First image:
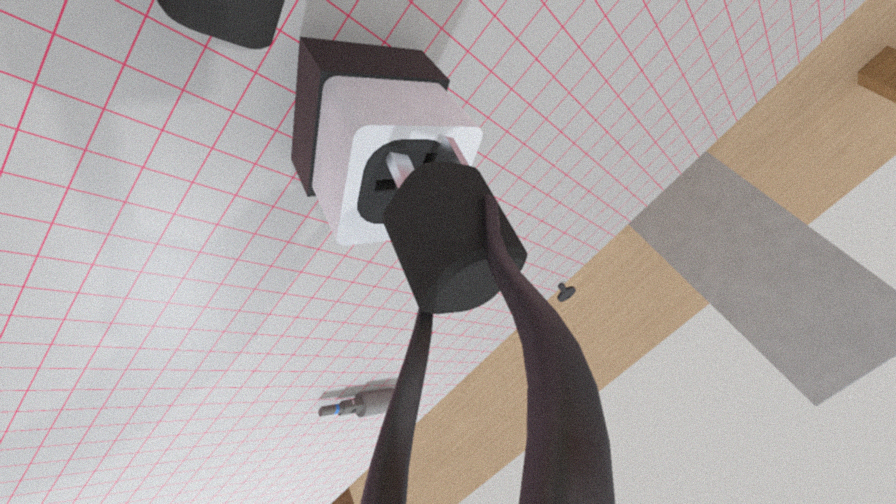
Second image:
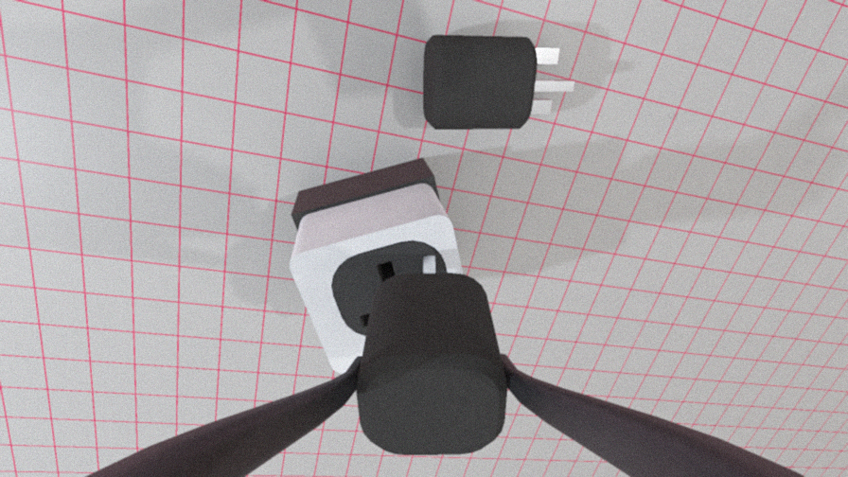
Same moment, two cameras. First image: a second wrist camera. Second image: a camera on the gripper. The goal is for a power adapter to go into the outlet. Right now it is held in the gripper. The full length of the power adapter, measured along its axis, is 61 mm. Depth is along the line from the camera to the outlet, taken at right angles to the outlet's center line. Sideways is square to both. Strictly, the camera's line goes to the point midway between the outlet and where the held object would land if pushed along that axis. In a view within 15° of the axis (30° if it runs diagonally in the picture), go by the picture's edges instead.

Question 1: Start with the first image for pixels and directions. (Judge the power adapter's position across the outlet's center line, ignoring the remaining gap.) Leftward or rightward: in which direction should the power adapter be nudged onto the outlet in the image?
Leftward

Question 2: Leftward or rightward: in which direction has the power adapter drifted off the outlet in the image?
Rightward

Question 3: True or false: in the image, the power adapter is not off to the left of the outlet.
True

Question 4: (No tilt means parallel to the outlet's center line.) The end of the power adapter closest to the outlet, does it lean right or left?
It leans right.

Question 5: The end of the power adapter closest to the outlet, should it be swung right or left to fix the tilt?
It should be swung left.

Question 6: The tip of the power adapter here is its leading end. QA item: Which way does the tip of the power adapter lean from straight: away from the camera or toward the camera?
The tip leans 7° toward the camera.

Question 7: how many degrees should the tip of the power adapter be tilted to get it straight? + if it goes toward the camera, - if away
-7°

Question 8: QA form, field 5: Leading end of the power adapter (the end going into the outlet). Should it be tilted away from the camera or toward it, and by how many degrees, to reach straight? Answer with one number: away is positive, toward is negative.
7°

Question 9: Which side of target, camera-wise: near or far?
Near.

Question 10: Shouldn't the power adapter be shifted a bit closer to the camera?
No

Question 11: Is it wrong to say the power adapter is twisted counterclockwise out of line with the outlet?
Yes

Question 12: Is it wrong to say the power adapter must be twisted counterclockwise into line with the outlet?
No

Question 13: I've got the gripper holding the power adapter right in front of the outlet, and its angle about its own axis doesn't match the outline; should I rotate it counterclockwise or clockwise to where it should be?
Rotate it 12° counterclockwise.
